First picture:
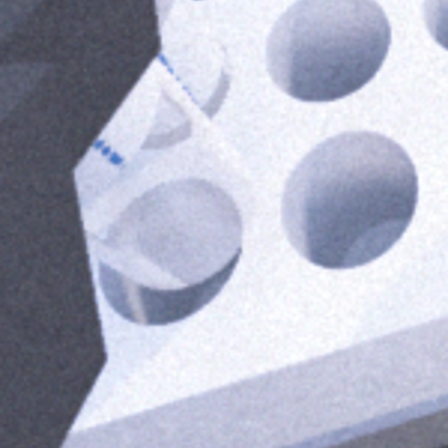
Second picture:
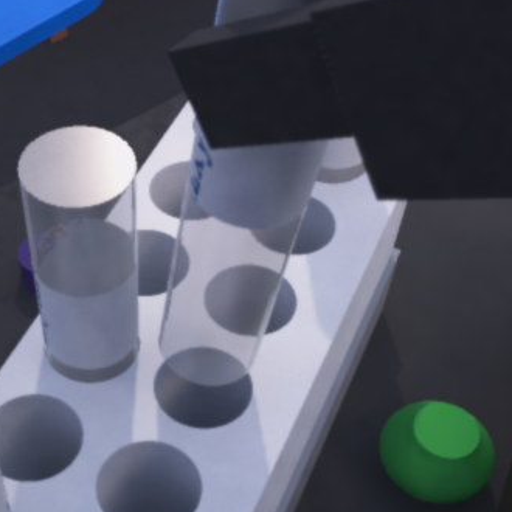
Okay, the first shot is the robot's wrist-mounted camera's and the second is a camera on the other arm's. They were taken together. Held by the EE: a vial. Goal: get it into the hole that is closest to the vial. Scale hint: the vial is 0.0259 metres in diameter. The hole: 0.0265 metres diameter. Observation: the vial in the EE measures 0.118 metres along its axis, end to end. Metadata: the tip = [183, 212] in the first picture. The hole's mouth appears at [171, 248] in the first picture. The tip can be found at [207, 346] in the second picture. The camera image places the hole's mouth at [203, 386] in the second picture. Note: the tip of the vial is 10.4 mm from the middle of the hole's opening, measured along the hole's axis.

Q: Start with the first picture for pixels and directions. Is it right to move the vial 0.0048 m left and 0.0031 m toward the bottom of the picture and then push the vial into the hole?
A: Not yet. Swing the vial's tail end 3° left and 5° toward the top of the picture, pivoting on its tip. Then make that move, and slide it straight in.
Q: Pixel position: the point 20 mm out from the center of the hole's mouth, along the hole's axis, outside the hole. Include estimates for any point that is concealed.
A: [134, 212]
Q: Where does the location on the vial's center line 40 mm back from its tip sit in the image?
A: [108, 147]
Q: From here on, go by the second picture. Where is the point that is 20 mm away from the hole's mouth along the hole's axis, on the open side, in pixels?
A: [206, 340]
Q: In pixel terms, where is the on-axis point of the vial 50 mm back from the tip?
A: [241, 212]
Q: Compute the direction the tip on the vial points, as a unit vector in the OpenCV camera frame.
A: [-0.08, 0.56, 0.83]
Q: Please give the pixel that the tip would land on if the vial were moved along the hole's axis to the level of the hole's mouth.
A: [205, 369]
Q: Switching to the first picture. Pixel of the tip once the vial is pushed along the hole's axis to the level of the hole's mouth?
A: [201, 231]
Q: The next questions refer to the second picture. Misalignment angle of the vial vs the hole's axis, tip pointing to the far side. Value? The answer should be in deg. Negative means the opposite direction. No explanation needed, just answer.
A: +1
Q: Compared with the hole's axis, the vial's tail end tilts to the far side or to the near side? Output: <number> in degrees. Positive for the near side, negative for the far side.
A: +1
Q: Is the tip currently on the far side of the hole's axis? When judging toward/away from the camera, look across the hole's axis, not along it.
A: yes
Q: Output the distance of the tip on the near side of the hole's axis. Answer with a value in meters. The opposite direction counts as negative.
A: -0.0057
